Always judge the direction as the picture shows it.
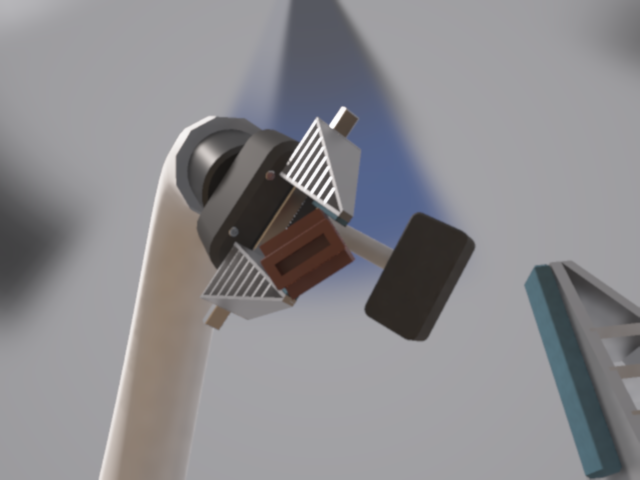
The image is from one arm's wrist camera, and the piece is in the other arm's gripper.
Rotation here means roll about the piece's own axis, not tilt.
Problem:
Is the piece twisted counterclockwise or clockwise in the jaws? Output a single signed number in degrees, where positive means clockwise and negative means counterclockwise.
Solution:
23
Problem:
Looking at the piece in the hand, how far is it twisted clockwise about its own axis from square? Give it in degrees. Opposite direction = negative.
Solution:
23
